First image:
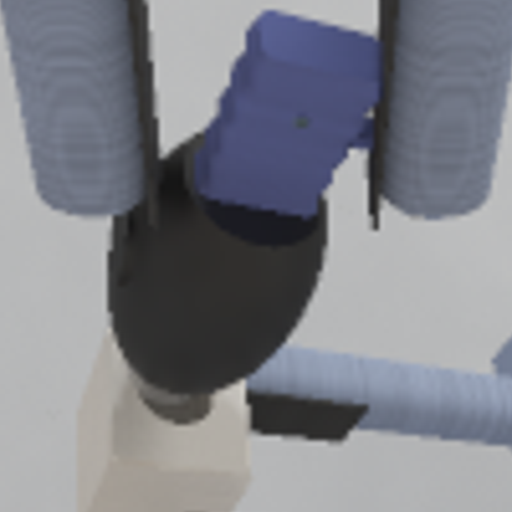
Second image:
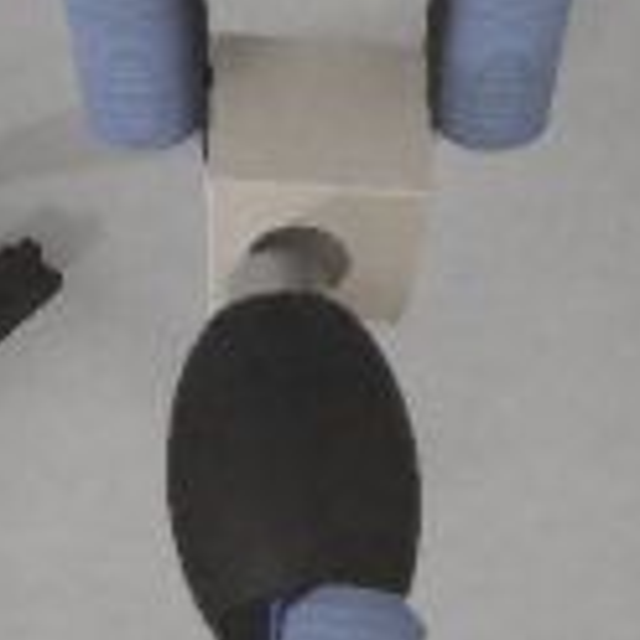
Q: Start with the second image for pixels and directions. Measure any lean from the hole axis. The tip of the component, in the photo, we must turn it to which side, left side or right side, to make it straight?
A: right
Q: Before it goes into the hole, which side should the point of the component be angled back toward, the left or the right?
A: It should be angled back toward the right.
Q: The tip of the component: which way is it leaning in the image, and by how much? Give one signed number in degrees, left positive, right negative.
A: 5°
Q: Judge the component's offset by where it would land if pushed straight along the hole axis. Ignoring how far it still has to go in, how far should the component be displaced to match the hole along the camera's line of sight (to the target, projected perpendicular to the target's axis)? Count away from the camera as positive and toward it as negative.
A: -2 mm
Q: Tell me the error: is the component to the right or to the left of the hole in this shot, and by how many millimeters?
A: To the left, 2 millimeters
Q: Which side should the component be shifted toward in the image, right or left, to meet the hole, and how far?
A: Right, 2 mm
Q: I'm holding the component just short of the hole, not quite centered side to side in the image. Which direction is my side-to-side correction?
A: Rightward.
